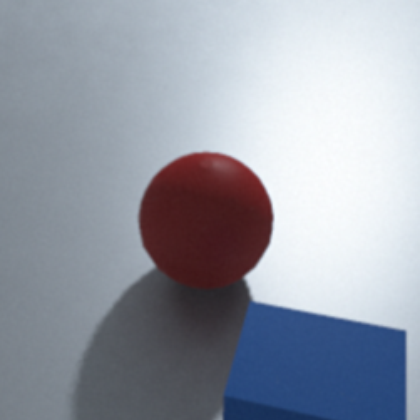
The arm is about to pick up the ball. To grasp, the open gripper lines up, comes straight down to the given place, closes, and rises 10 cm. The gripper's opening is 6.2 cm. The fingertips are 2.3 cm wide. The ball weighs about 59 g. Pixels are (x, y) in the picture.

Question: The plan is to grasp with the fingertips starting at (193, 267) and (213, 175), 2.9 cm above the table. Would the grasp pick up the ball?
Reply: Yes
